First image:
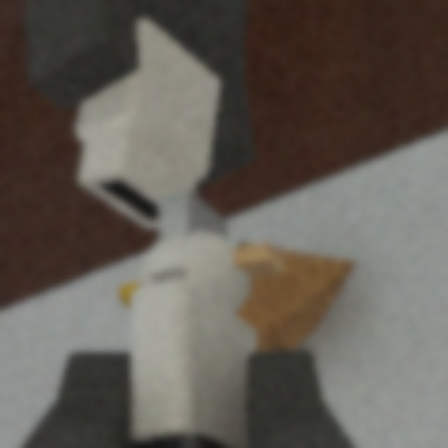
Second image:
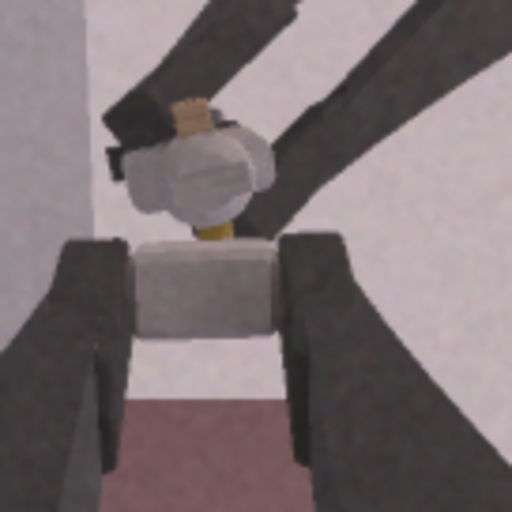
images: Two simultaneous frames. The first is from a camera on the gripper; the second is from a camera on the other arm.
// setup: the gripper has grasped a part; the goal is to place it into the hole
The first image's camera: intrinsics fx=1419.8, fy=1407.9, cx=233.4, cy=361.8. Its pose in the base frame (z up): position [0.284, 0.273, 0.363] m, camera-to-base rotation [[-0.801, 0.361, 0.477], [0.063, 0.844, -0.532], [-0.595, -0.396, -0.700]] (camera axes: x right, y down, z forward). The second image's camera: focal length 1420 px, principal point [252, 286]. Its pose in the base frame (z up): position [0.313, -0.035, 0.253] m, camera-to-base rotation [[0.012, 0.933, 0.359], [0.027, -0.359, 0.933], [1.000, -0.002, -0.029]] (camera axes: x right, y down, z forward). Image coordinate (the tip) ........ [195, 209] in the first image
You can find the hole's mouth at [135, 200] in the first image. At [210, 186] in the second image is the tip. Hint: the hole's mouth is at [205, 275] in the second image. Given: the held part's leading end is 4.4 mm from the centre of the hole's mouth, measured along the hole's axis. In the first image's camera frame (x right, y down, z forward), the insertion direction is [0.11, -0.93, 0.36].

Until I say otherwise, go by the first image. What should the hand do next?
Swing the part's rear end 7 deg left, pivoting on its tip. Roll it 10 deg counterclockwise, as seen from its rear end. Move the part 8.2 mm left and 8.9 mm away from the camera. Then guide it straight in.

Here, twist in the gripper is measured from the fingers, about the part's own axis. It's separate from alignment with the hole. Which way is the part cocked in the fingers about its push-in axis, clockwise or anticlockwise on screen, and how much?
anticlockwise, 27°

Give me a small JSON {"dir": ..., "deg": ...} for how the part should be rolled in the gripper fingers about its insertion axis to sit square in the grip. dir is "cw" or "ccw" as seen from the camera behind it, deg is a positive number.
{"dir": "cw", "deg": 27}
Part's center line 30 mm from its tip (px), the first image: [196, 423]
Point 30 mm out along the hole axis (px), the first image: [104, 400]
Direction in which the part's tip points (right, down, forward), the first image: [-0.01, -0.94, 0.33]
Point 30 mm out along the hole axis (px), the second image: [207, 256]
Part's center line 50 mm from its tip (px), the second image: [184, 152]
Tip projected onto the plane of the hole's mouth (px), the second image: [210, 188]
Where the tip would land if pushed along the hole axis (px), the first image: [199, 180]

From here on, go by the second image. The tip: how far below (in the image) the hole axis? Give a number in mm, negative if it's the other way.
-12.0

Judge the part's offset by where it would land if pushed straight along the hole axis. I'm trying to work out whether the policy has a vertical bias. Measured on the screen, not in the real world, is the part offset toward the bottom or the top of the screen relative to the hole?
Top
